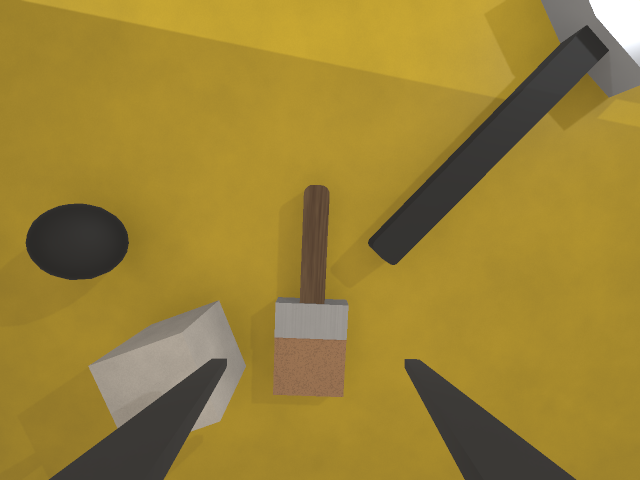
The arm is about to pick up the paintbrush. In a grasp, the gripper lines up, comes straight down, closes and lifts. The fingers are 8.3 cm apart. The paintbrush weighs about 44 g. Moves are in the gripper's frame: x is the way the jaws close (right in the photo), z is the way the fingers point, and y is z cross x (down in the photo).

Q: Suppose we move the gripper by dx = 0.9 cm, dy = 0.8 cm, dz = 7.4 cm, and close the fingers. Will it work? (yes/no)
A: yes

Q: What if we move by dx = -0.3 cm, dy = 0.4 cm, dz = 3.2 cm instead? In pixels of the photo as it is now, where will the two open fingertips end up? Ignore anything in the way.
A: [240, 338] and [381, 338]

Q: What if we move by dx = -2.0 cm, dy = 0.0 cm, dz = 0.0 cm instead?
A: [183, 361] and [362, 362]
